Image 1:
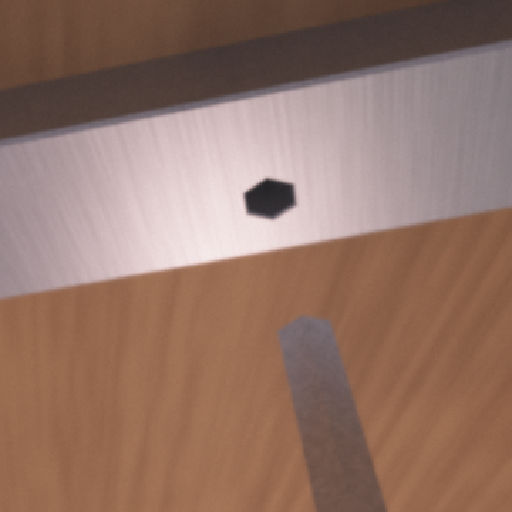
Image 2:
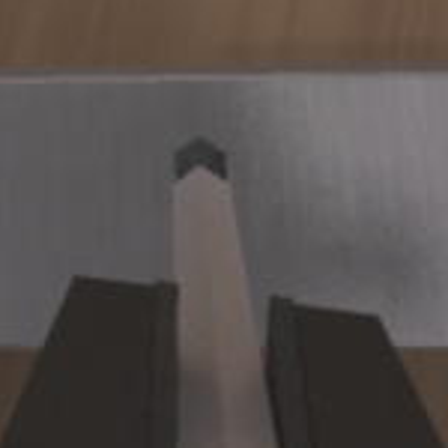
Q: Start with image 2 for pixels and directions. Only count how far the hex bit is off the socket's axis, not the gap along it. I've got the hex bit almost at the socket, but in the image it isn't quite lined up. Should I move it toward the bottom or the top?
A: bottom

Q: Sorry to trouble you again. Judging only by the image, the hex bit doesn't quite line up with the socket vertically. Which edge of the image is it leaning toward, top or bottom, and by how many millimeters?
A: Top, 1.3 mm

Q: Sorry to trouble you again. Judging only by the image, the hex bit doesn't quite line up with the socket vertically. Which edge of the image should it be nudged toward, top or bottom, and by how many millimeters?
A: Bottom, 1.3 mm

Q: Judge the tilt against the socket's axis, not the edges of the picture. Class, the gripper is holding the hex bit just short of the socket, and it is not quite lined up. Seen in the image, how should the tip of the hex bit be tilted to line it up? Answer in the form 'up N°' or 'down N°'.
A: down 4°

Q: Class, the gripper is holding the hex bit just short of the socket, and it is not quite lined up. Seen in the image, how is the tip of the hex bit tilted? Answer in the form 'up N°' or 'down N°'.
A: up 4°

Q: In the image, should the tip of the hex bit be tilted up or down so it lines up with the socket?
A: down
